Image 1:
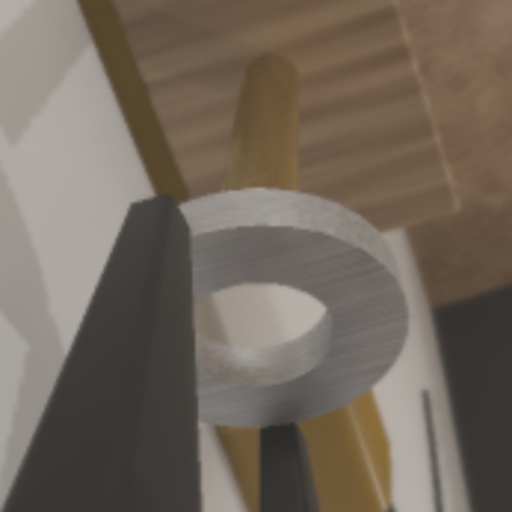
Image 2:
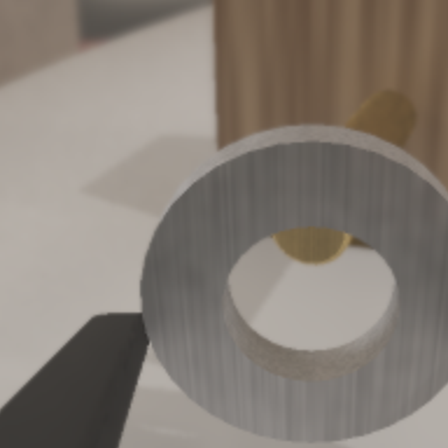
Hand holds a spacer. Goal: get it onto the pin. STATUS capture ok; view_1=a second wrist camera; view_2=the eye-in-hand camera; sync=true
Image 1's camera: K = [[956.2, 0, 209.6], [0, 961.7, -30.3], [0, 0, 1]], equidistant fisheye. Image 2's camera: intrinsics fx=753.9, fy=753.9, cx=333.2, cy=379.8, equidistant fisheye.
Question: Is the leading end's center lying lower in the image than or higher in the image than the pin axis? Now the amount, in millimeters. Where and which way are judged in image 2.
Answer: 0.7 mm lower

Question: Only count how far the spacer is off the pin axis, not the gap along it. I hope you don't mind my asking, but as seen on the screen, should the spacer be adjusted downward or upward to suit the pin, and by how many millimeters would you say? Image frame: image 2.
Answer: Upward, 0.7 mm

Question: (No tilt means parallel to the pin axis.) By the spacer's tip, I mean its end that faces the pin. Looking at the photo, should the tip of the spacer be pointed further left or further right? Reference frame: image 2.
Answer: It should be pointed further right.
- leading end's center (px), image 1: (254, 299)
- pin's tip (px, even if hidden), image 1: (255, 225)
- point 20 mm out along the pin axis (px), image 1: (245, 311)
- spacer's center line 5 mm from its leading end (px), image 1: (256, 331)
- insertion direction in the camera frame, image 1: [0.10, -0.22, 0.97]
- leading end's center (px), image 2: (311, 280)
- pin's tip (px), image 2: (308, 229)
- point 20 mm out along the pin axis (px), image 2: (253, 307)
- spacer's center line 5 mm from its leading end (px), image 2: (311, 303)
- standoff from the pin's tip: 11.7 mm
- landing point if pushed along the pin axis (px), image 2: (337, 237)
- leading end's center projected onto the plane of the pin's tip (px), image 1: (259, 251)
